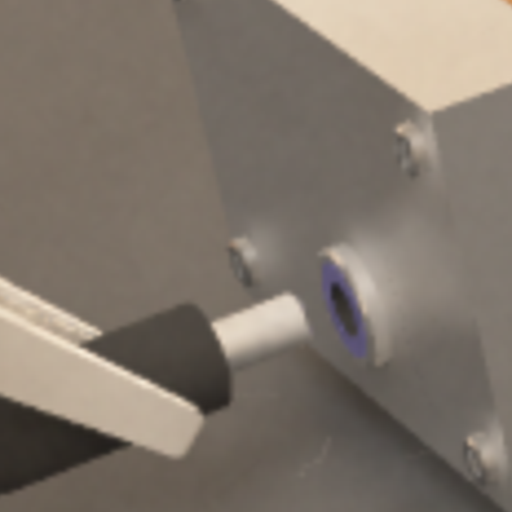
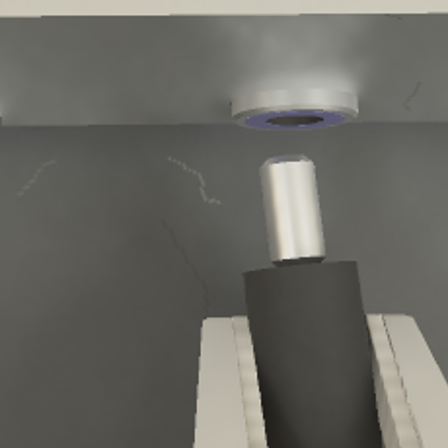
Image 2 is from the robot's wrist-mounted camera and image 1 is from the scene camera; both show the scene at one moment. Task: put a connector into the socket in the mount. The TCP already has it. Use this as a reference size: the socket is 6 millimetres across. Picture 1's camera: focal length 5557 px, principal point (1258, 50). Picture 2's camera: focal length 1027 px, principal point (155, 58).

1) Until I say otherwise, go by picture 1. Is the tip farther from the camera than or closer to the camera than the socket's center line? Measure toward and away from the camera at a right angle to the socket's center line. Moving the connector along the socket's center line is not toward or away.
farther
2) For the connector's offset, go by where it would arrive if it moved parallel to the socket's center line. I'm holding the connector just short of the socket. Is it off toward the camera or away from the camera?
It's off away from the camera.
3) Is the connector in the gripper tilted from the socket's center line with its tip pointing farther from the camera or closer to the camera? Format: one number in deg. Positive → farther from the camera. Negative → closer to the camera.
+5
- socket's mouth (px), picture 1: (344, 310)
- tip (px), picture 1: (302, 316)
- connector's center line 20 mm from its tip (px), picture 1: (124, 386)
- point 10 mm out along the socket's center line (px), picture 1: (253, 344)
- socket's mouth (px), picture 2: (294, 120)
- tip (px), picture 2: (285, 158)
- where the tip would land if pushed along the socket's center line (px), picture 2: (283, 119)
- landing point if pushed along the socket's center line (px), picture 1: (338, 303)
